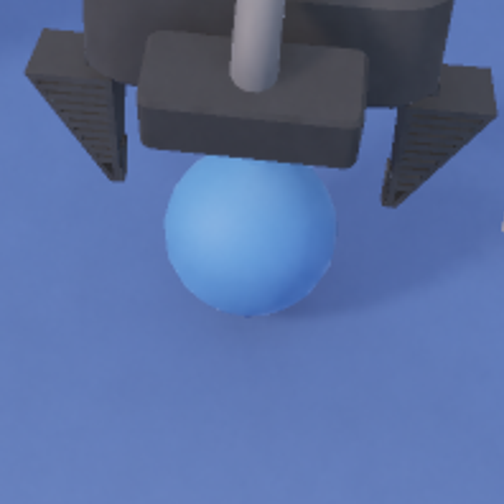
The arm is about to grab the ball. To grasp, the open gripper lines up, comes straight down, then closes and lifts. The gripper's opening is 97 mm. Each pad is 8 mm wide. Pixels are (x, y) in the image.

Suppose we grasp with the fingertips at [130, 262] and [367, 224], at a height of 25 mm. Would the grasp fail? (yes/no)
no
